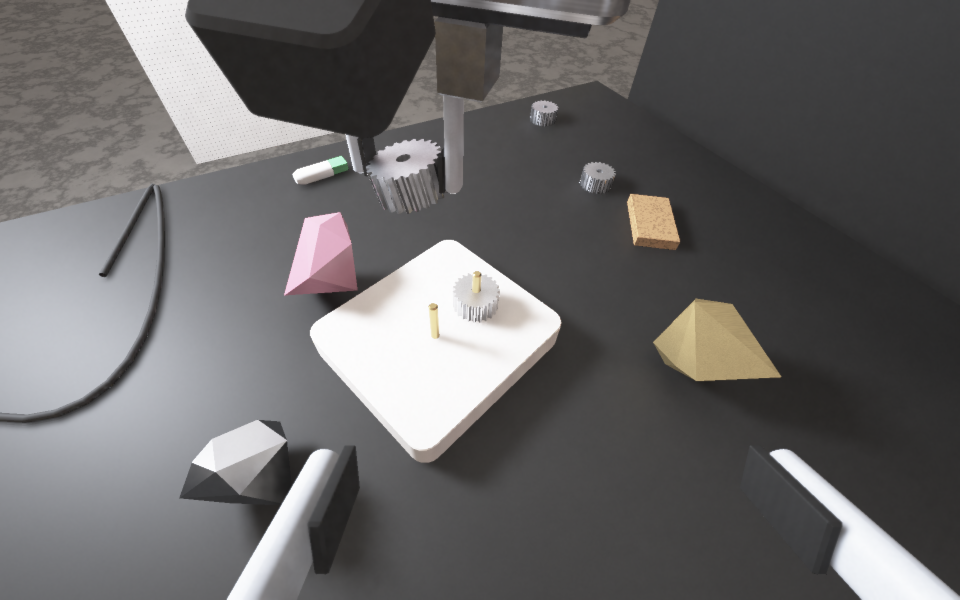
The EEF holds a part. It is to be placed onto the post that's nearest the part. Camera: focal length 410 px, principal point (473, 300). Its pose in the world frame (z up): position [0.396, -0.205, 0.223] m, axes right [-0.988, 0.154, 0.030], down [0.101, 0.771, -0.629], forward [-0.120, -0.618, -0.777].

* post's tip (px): (433, 305)
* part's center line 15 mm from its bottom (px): (404, 162)
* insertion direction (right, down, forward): [-0.03, 0.63, 0.78]
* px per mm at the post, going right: 1.6
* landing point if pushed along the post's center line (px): (425, 306)
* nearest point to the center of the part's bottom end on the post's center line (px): (424, 190)
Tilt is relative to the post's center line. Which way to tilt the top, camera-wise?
Toward the camera.
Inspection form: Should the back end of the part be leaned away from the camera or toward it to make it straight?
The back end should be leaned 5° toward the camera.
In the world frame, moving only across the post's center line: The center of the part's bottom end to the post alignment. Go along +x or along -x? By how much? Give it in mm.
-x, 4.7 mm
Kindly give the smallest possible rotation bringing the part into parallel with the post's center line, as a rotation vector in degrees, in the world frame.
[-5, -11, 0]
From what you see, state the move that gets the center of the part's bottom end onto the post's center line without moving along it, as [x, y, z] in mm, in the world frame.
[-4.7, -0.4, 0.0]
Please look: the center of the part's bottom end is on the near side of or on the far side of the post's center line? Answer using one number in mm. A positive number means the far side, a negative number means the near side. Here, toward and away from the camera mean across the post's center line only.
-0.5
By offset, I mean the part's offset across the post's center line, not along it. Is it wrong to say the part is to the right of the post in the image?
Yes
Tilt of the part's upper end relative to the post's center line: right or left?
left
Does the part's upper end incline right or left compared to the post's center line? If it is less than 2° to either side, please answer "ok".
left
